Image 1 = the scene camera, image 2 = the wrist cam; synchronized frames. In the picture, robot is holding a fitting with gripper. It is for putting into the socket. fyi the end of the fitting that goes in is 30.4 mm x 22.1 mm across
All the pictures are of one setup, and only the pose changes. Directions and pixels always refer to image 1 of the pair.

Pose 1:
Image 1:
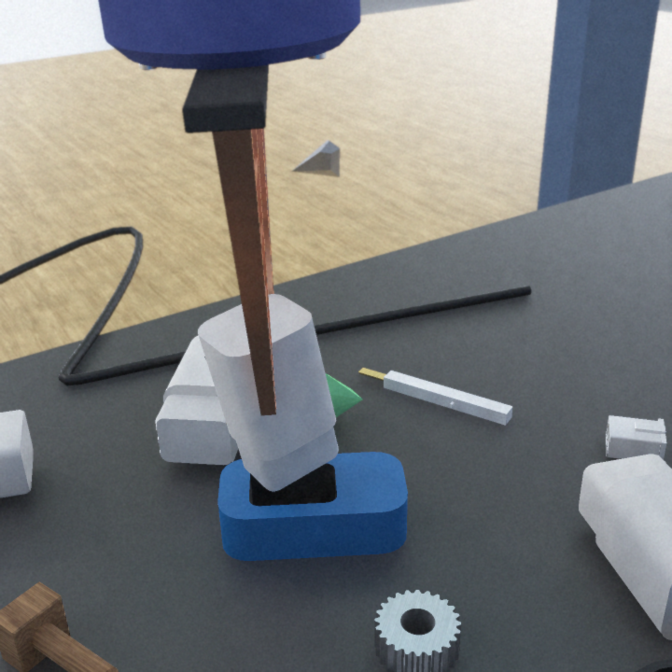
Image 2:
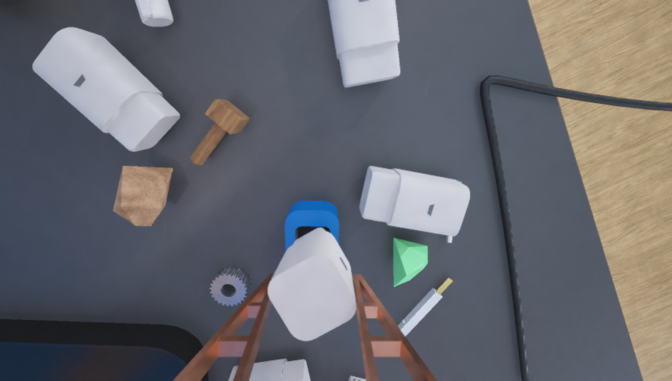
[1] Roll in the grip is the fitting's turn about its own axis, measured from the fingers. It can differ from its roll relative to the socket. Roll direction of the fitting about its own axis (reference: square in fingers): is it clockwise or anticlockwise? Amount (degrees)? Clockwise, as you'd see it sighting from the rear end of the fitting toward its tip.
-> anticlockwise, 30°
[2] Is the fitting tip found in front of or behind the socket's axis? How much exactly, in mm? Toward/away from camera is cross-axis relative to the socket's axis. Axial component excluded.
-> behind, 4.2 mm
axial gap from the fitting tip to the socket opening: 7.2 mm

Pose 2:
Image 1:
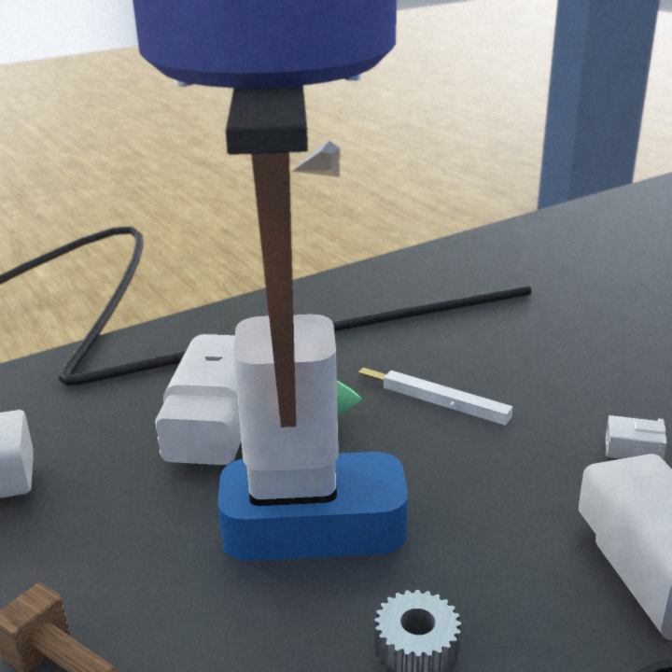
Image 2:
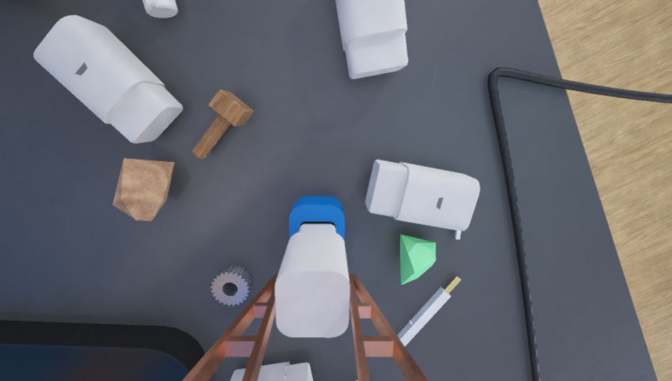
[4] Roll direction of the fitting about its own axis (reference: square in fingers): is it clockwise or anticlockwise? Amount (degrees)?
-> 0°
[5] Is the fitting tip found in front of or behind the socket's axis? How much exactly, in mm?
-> 0.0 mm
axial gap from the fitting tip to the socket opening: 2.3 mm

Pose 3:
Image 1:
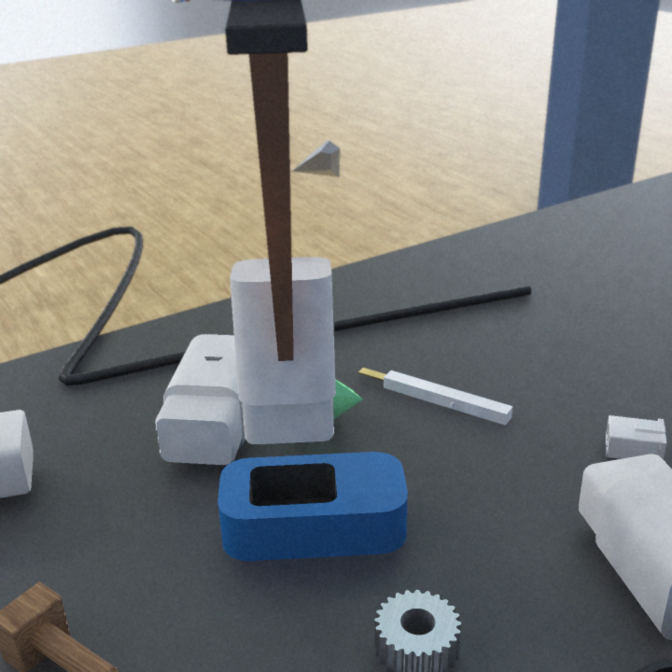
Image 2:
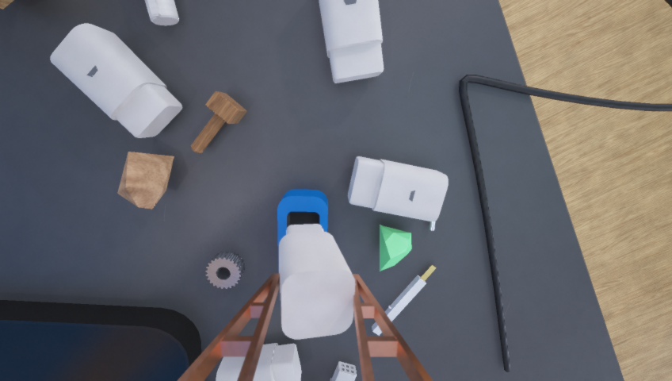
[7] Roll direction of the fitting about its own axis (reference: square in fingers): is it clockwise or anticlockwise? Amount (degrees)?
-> clockwise, 1°
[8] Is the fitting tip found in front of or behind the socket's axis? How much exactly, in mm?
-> behind, 2.3 mm
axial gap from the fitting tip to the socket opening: 21.9 mm

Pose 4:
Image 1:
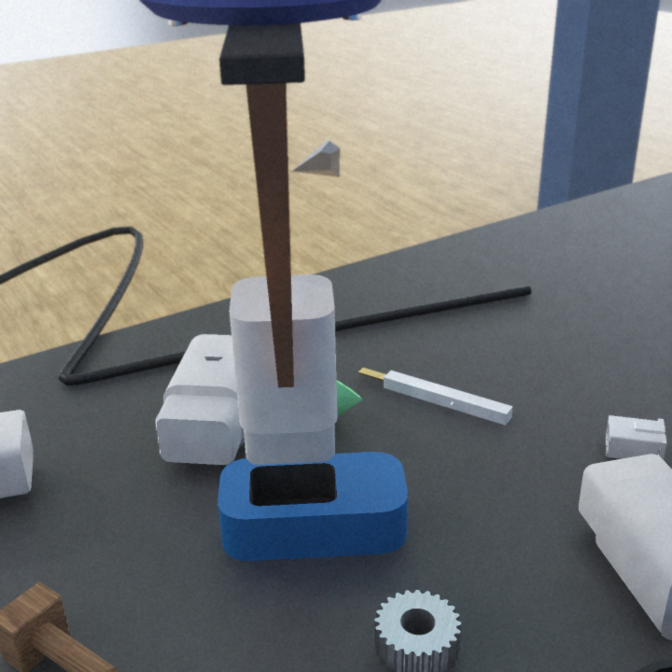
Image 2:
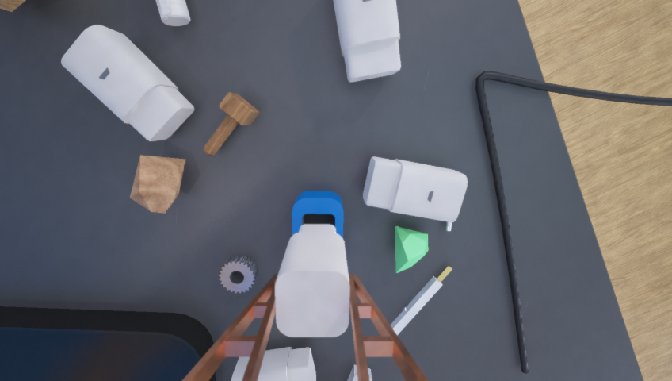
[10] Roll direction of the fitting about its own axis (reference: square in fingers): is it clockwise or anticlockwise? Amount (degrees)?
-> 0°
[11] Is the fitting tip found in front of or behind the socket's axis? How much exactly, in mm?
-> 0.0 mm
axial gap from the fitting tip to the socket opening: 17.2 mm
